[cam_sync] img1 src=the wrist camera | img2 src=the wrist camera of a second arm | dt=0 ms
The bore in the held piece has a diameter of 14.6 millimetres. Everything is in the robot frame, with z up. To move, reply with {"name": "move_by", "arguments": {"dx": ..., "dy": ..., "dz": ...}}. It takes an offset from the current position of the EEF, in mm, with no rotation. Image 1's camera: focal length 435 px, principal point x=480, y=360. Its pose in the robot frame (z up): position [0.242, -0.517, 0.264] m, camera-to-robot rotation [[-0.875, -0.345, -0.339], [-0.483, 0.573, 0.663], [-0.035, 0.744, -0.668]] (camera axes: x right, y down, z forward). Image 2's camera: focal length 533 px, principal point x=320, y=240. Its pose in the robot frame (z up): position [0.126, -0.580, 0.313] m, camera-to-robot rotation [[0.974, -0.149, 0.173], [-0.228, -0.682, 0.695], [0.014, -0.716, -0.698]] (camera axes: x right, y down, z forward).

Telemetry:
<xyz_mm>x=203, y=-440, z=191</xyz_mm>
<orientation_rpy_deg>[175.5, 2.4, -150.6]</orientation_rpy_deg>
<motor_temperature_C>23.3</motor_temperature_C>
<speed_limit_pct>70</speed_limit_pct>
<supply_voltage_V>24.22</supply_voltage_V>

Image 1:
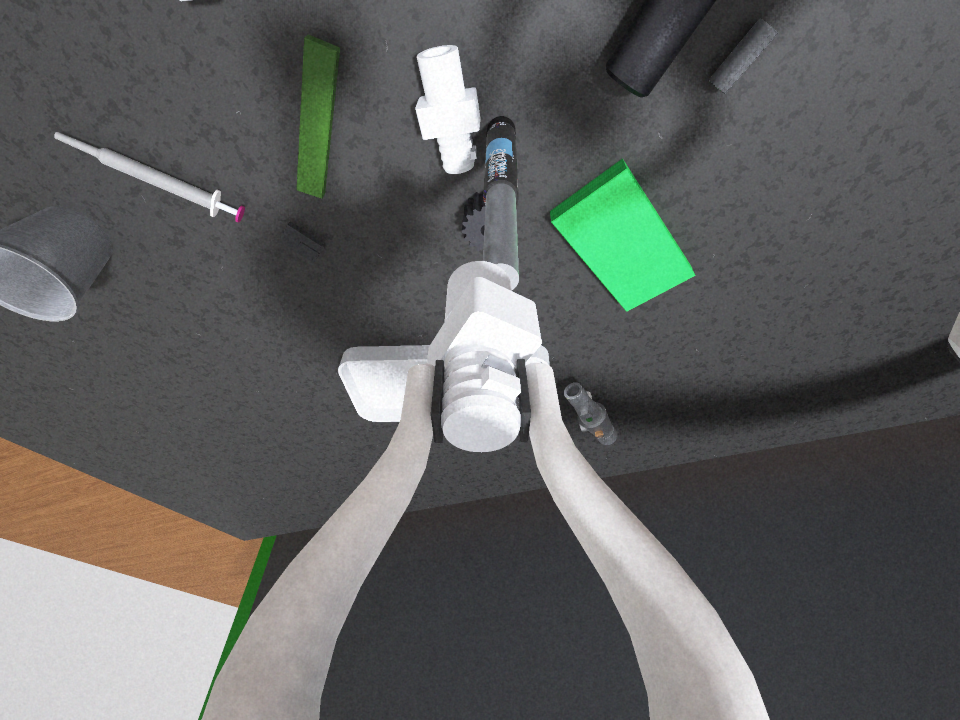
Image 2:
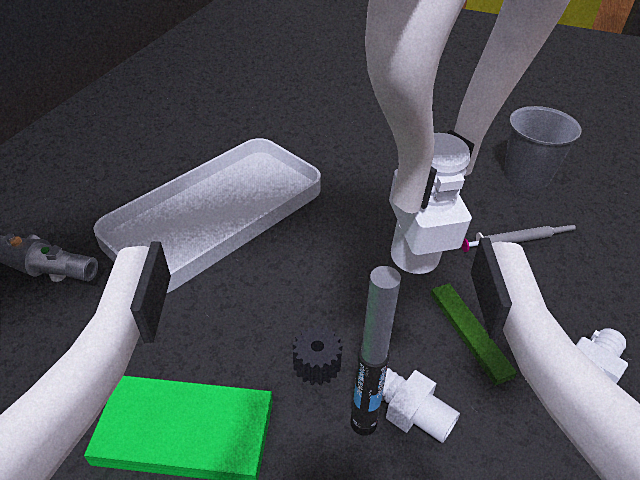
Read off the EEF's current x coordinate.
203 mm
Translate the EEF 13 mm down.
{"name": "move_by", "arguments": {"dx": 0, "dy": 0, "dz": -13}}
